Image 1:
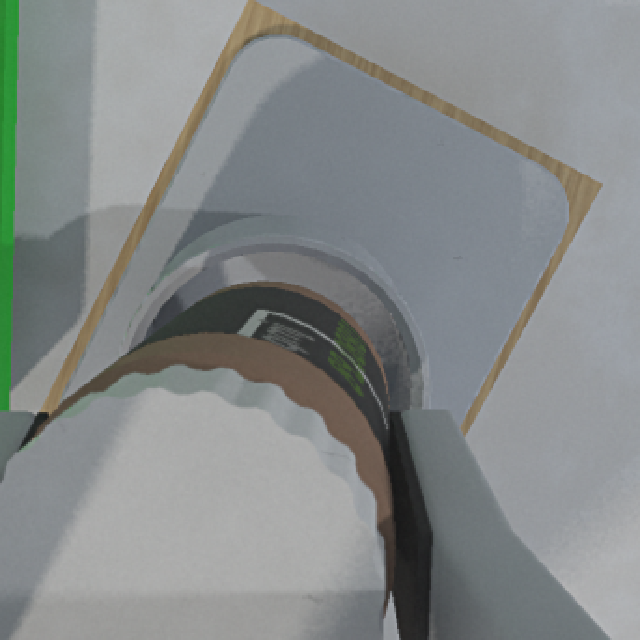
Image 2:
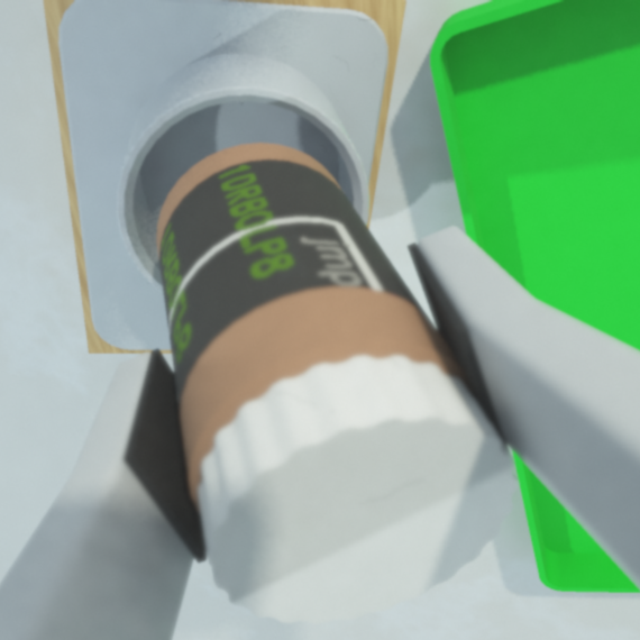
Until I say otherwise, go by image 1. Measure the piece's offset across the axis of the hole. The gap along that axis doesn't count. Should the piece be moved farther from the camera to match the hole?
Yes
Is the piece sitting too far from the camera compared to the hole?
No
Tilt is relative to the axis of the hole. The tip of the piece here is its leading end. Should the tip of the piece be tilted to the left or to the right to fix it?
The tip should be tilted to the left.
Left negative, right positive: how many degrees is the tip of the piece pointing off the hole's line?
6°
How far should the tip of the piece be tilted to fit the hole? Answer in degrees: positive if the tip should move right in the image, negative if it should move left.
-6°
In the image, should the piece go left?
No
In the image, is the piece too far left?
Yes
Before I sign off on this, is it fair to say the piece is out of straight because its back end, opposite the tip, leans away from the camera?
No
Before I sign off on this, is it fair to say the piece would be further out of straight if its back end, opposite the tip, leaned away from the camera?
No
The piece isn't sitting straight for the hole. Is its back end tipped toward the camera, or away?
Toward
